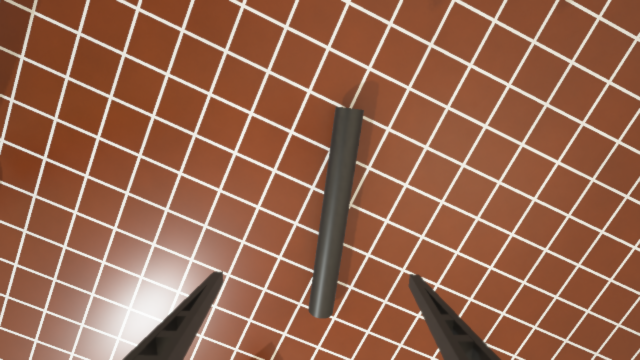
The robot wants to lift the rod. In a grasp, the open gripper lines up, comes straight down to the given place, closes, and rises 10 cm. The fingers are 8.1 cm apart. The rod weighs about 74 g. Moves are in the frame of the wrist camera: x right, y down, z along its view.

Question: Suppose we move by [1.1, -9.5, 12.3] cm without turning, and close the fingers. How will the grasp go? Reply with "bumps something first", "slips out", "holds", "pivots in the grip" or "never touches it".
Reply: holds
